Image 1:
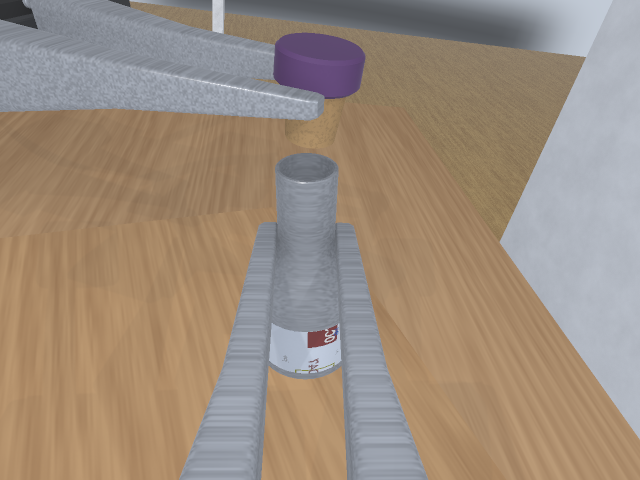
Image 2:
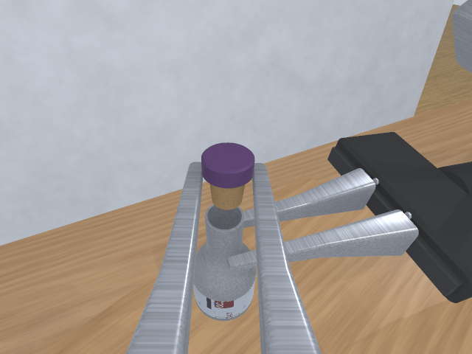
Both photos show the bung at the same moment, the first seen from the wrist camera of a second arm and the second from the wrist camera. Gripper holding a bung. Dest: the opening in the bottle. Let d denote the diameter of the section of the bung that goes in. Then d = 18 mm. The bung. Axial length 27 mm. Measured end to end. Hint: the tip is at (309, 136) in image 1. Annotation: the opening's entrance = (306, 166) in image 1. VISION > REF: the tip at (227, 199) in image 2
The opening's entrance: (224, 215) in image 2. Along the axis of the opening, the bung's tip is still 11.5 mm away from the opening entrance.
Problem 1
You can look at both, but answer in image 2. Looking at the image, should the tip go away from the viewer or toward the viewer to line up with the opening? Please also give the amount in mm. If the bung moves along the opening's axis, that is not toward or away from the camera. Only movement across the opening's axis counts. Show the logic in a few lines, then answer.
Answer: Image 2: tip at (227, 199), opening at (224, 215)
Image 1: tip at (309, 136), opening at (306, 166)
Let g be the gap along the axis, d the offset away from image 2's camera, and s the offset to the right in image 2
s ≈ 1.2 mm
In image 2 it looks 8.3 mm out along the axis: 0.63 g + 0.78 d = 8.3
In image 1 it looks 9.4 mm out along the axis: 0.88 g - 0.16 d - 0.44 s = 9.4
Solving: g = 11.5 mm, d = 1.3 mm
=> Toward, 1.3 mm

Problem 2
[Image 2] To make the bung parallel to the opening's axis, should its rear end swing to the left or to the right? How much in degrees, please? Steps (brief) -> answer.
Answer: Tip at (227, 199)
20 mm back along its center line: (227, 168)
If it were straight, that would be at (227, 171)
The difference has a component of 0.2 px to the right
At about 2.09 px/mm, that's 0.2 / 2.09 = 0.1 mm
Its rear end leans asin(0.1 / 20) = 0° that way
=> 0°

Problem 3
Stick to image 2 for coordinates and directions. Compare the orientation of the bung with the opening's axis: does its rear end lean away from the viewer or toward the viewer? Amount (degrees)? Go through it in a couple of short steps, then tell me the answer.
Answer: Tip at (227, 199)
20 mm back along its center line: (227, 168)
If it were straight, that would be at (227, 171)
The difference has a component of 3.2 px away from the viewer
At about 1.43 px/mm, that's 3.2 / 1.43 = 2.2 mm
Its rear end leans asin(2.2 / 20) = 6° that way, so its tip points toward the viewer
=> Away, 6°

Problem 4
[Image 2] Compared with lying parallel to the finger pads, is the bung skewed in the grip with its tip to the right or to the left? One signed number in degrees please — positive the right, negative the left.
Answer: 0
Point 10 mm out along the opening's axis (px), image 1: (307, 138)
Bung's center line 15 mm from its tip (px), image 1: (315, 89)
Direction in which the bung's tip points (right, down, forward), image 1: [-0.13, 0.77, 0.63]
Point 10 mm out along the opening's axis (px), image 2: (224, 203)
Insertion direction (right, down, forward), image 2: [-0.03, 0.72, 0.69]
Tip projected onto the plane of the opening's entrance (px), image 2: (226, 213)
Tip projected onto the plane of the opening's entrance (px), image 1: (309, 169)

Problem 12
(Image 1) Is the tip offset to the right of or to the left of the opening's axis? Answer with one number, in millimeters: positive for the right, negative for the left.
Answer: +0.8

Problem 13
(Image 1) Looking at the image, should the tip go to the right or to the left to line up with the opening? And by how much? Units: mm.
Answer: Left, 0.8 mm
